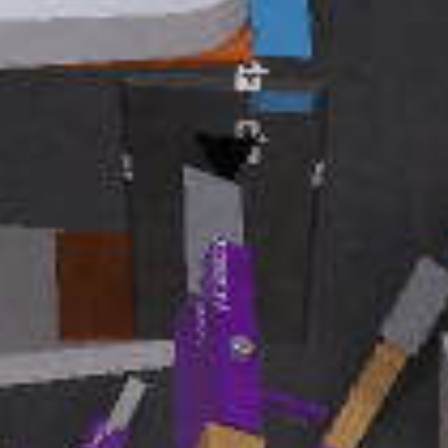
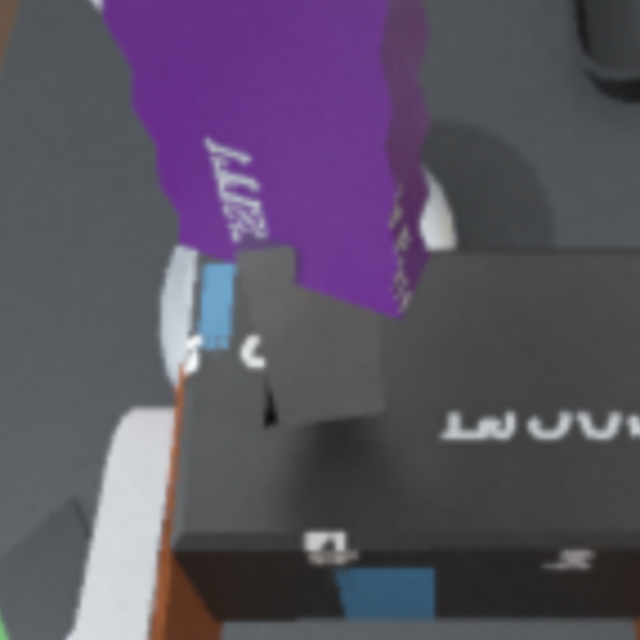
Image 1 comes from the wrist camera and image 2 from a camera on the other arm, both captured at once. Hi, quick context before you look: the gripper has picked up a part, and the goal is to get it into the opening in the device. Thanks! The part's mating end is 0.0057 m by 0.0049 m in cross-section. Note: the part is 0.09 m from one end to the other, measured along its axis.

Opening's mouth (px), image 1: (227, 154)
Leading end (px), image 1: (206, 190)
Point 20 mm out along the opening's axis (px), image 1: (230, 298)
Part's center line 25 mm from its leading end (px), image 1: (213, 376)
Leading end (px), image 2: (329, 394)
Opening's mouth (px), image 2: (298, 379)
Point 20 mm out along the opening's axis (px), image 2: (252, 176)
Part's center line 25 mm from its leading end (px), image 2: (278, 94)
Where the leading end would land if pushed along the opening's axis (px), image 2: (332, 411)
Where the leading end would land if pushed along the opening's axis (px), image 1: (205, 174)
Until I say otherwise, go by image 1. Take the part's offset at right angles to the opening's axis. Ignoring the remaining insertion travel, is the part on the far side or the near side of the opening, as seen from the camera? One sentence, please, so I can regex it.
It is on the far side.
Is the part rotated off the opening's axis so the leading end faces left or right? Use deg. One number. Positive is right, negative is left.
-1.1
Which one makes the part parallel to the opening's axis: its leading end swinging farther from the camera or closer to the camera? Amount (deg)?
0.0°
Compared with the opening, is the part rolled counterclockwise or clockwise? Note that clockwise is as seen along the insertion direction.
Clockwise
